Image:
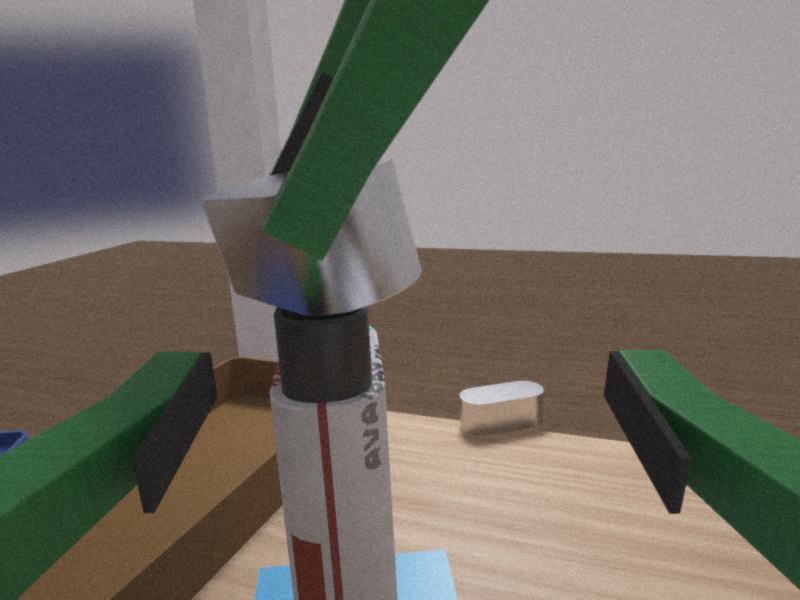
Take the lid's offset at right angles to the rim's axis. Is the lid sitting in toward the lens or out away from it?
in
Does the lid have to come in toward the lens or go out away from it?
out
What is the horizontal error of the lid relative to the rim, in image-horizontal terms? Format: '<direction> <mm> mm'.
left 1 mm
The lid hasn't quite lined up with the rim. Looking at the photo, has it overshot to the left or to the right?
It has overshot to the left.
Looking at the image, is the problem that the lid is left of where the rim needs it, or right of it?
It's left of it.
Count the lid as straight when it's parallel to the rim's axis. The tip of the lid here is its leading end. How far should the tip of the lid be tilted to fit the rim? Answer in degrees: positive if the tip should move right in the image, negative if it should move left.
-12°
